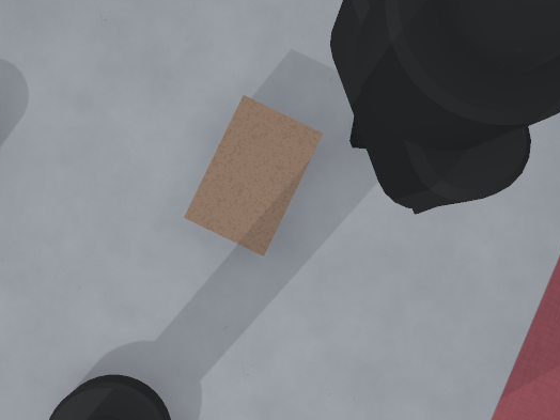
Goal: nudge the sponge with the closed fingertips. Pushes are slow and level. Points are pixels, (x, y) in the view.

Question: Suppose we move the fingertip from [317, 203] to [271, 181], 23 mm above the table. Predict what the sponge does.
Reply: It slides along with almost no turn.
